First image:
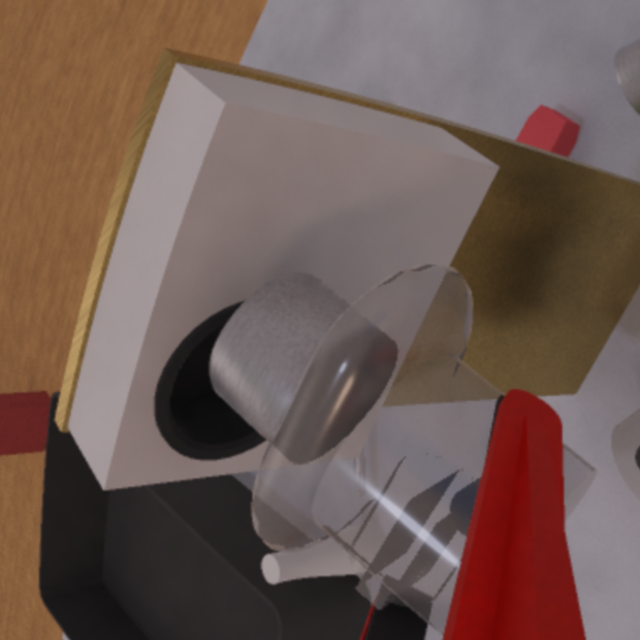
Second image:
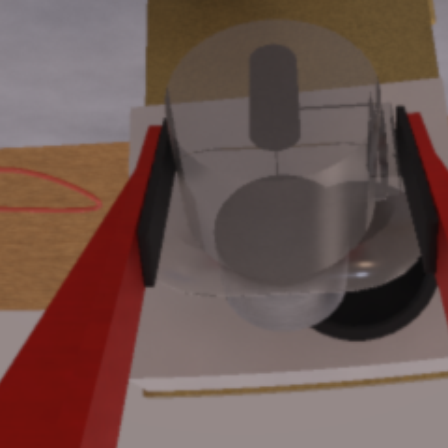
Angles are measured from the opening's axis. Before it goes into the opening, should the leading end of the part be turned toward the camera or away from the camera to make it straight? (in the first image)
away
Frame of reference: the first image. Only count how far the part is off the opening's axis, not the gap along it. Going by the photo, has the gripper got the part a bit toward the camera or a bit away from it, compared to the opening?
A bit toward the camera, 14 mm.
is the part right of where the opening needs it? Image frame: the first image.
yes
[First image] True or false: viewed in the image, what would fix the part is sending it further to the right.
False
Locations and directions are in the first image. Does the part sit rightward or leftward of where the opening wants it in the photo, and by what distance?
Rightward, 9 mm
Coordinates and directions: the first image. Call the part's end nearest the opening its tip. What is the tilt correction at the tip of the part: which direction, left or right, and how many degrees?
Right, 6.4°
